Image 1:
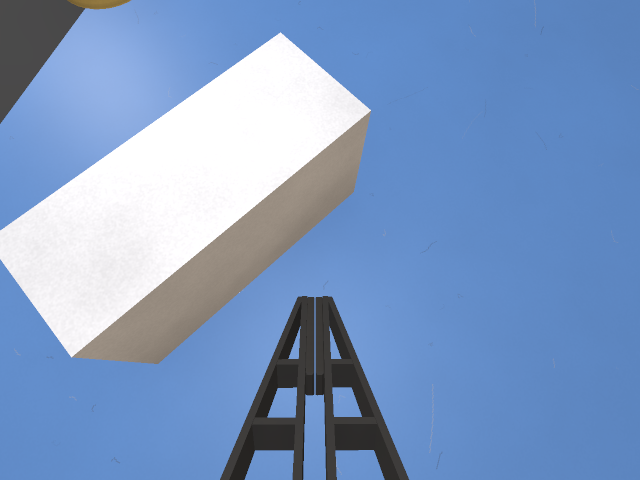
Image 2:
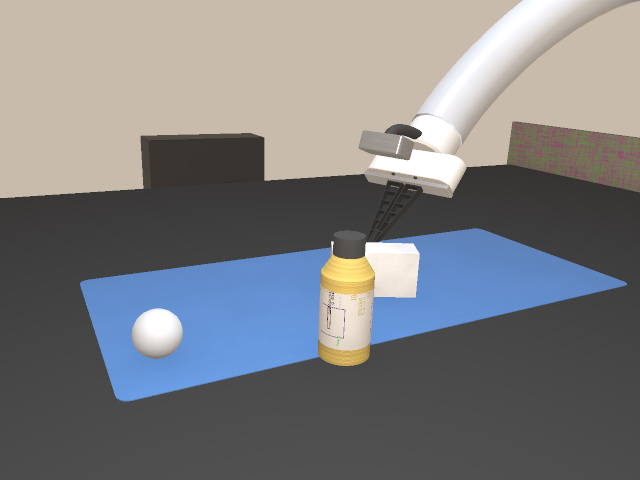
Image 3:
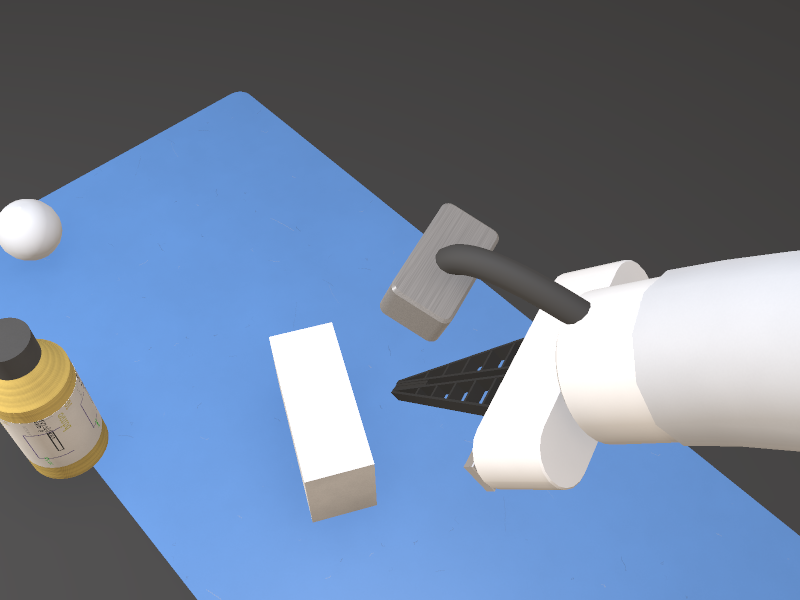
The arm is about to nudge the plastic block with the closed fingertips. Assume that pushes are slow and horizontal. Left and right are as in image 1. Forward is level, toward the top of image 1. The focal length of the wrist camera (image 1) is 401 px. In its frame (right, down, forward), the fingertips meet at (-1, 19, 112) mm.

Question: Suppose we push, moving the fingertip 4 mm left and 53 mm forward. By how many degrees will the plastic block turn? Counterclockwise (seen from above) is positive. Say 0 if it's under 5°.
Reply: 18

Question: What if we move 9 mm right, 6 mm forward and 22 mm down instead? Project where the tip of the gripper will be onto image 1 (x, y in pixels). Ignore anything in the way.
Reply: (343, 299)

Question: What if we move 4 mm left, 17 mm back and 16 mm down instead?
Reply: (301, 372)

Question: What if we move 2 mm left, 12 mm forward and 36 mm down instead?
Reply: (309, 290)

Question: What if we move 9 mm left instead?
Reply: (283, 306)

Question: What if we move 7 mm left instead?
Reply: (289, 306)

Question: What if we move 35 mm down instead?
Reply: (314, 322)
